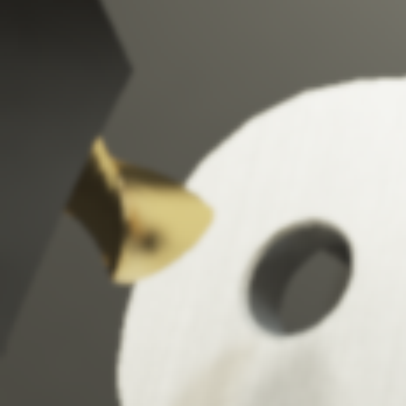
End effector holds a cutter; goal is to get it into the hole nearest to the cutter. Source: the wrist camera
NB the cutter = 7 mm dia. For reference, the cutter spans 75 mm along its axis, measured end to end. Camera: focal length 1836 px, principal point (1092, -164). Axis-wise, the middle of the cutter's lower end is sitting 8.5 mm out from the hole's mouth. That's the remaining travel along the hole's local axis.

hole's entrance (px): (296, 277)
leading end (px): (166, 243)
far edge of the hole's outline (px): (256, 256)
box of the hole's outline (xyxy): [243, 222, 350, 334]
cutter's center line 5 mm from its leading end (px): (128, 219)
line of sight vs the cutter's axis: 33.4°
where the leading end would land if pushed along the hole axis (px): (242, 283)
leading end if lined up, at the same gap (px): (224, 238)
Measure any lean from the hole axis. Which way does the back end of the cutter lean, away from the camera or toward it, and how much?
Toward the camera, 7.9 degrees.
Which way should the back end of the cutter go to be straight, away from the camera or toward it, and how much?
Away from the camera, 7.9 degrees.
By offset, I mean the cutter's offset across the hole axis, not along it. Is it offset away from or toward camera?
Away
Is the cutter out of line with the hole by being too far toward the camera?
No
